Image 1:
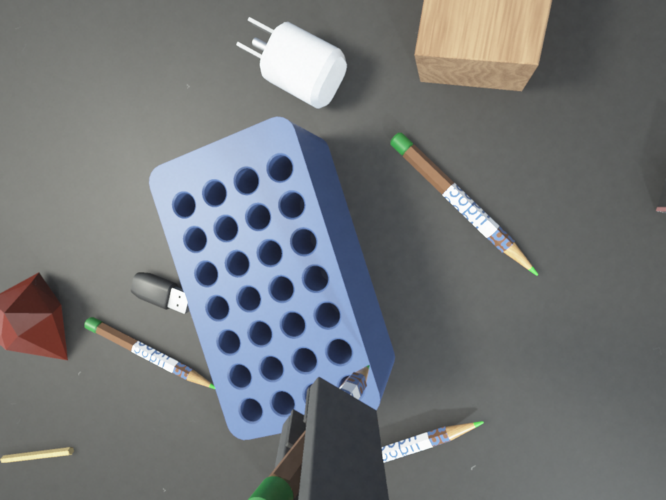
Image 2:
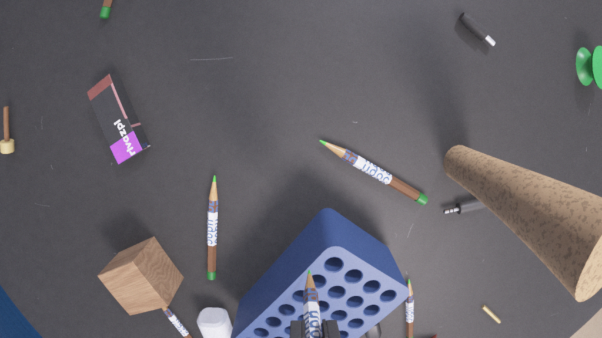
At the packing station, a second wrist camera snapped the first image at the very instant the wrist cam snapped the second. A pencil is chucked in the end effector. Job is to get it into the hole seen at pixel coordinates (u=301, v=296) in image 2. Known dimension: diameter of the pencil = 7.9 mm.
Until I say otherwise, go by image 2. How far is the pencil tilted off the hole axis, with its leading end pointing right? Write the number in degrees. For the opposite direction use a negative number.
-1
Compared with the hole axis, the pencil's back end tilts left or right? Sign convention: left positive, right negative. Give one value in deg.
-1
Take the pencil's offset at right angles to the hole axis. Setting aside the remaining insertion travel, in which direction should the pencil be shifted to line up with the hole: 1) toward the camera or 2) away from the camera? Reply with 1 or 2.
2
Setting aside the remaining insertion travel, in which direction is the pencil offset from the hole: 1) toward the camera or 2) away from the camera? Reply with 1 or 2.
1
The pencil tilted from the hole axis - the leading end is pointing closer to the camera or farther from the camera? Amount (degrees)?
Closer, 4°
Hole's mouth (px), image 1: x=327, y=315
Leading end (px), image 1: x=368, y=365
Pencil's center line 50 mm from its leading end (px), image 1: x=329, y=419
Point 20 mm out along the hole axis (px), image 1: x=313, y=328
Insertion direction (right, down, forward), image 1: [0.25, -0.09, 0.96]
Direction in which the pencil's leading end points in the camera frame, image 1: [0.31, -0.07, 0.95]
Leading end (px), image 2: x=309, y=269
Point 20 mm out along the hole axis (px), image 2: x=301, y=318
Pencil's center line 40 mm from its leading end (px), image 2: x=312, y=323
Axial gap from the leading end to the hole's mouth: 4 mm
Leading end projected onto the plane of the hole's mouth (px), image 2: x=308, y=265
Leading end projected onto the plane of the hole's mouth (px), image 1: x=370, y=362
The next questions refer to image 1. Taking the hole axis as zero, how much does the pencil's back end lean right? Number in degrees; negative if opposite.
-3
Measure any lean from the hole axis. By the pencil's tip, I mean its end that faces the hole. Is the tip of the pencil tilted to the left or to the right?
The tip is tilted to the right.
